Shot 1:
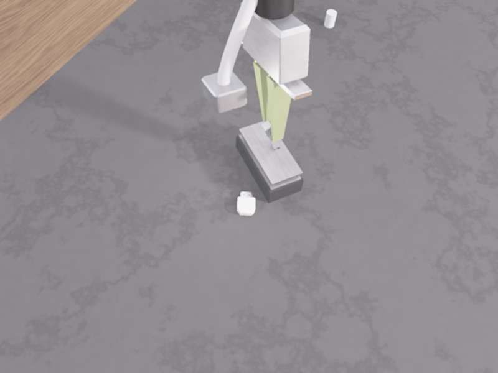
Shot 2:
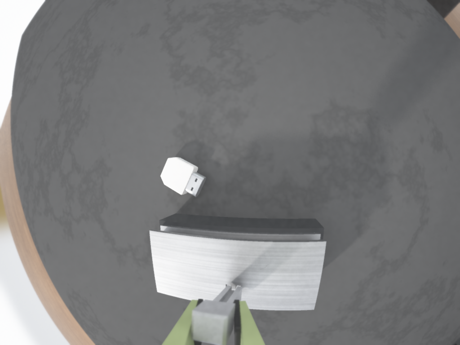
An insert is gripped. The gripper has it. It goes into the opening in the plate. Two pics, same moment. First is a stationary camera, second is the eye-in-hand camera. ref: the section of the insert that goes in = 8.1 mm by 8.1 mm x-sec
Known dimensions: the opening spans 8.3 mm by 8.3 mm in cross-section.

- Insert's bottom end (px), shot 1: (275, 145)
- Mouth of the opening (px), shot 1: (275, 147)
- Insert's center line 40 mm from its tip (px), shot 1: (268, 129)
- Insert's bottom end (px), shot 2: (234, 292)
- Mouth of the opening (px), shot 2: (233, 290)
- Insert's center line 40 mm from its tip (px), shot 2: (215, 319)
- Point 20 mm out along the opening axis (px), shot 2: (224, 313)
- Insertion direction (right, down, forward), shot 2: [0.21, 0.00, 0.98]
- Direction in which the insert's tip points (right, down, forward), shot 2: [0.18, 0.34, 0.92]
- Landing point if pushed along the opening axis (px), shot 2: (235, 290)
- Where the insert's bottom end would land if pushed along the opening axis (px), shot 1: (275, 146)
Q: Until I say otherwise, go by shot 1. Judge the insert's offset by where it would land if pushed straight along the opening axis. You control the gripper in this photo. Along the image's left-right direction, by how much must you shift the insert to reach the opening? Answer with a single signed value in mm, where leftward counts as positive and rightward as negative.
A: -1 mm
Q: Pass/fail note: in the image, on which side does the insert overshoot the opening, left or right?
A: Left
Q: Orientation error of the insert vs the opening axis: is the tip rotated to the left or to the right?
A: Right
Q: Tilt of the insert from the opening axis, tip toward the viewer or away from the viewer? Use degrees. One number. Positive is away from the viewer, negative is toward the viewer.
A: 11
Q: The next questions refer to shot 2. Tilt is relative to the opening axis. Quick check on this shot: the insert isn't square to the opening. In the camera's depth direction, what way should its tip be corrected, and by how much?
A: Toward the camera, 20°
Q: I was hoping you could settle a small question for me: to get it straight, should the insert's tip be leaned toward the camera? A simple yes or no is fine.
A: Yes
